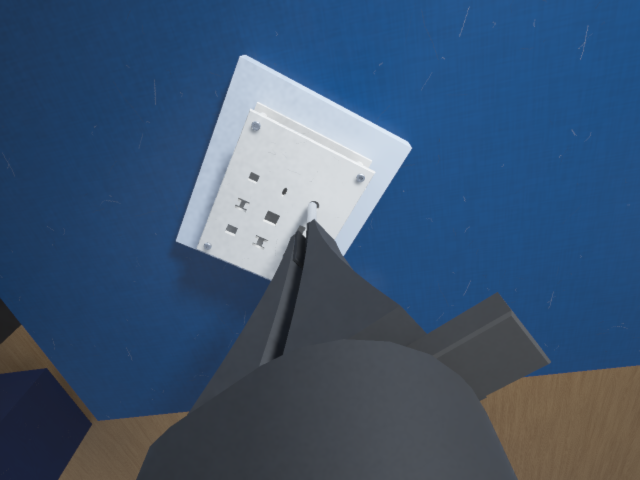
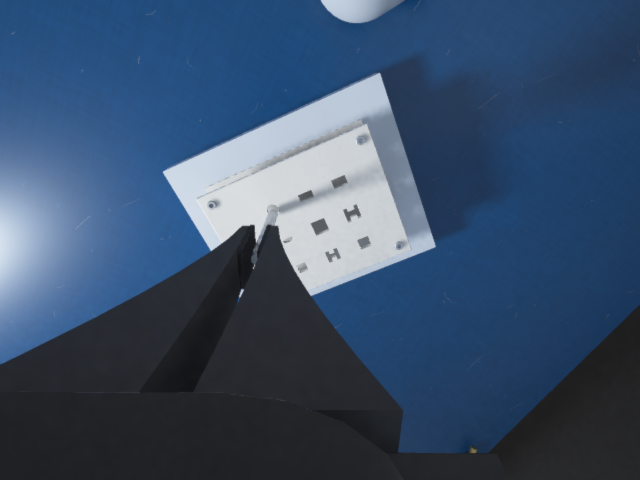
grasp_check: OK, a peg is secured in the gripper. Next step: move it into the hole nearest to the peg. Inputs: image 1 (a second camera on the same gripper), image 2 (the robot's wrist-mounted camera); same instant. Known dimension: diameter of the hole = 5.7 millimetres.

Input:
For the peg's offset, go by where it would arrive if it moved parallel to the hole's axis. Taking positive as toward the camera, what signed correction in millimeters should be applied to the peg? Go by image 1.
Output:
-1 mm
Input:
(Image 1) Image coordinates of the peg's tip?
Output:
(312, 206)
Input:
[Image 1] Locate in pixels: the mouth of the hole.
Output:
(313, 206)
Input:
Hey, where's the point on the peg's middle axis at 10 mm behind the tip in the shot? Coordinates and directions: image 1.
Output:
(312, 213)
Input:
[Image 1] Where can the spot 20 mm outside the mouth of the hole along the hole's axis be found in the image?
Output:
(311, 223)
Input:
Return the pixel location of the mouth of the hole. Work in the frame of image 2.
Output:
(273, 210)
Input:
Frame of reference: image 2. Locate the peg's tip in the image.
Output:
(273, 213)
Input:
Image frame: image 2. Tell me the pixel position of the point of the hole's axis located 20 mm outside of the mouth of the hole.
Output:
(270, 225)
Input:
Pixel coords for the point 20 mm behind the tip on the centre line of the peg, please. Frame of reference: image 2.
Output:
(267, 229)
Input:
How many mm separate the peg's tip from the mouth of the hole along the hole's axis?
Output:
2 mm
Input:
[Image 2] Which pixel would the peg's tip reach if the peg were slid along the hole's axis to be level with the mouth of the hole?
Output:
(273, 212)
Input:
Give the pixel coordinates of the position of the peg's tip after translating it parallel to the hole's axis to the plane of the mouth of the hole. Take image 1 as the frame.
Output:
(312, 204)
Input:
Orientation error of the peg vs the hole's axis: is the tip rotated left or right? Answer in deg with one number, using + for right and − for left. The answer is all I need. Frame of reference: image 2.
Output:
3
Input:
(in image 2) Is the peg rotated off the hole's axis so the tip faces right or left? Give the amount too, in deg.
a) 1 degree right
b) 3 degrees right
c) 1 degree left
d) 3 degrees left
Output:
b
